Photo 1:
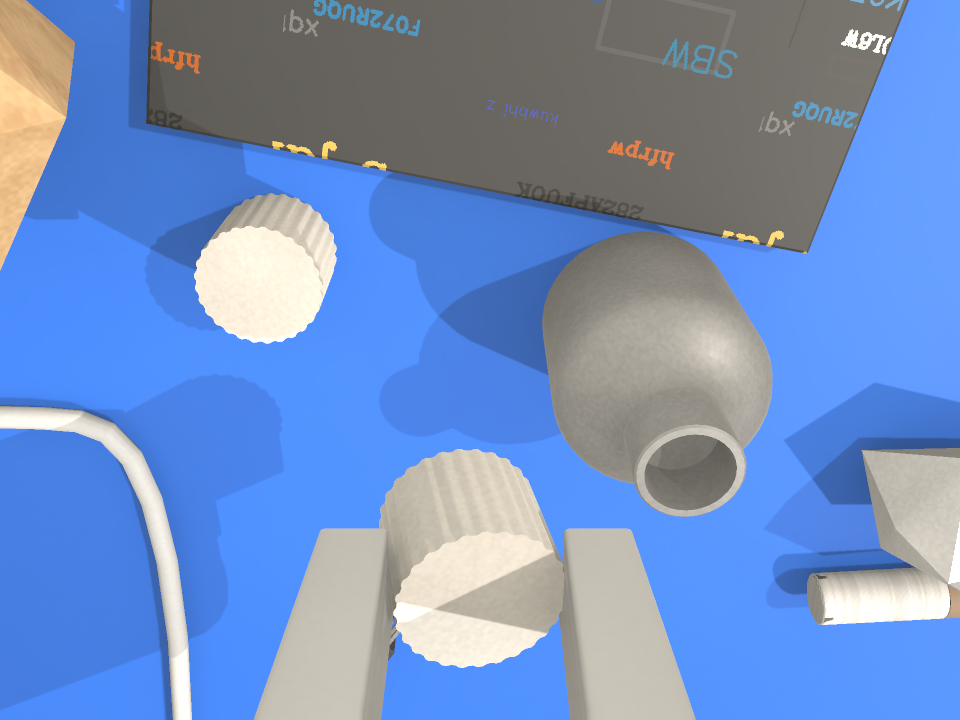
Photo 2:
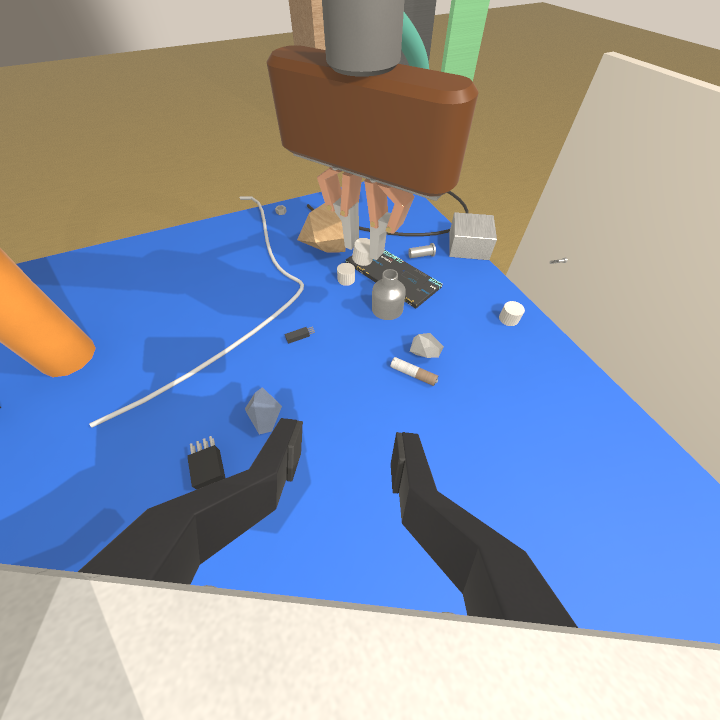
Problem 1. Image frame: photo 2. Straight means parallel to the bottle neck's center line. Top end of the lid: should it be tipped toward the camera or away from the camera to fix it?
away
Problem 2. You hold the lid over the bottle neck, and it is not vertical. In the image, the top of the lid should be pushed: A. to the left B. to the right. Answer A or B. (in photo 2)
A
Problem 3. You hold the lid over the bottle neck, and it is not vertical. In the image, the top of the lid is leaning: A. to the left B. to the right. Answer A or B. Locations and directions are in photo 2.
B
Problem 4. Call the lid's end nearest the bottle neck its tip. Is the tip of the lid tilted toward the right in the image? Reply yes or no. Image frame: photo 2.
no
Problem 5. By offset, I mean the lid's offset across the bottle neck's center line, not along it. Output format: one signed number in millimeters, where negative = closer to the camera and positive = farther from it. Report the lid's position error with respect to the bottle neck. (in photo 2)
14.3
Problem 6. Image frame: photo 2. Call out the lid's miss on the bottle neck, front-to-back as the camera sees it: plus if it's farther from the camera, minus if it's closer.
+14.3 mm
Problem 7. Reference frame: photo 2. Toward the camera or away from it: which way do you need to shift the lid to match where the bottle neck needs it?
Toward
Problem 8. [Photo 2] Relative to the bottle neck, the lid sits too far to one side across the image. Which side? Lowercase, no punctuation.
left
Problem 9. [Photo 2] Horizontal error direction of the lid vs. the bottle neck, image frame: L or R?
L
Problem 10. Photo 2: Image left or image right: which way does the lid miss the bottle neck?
Image left
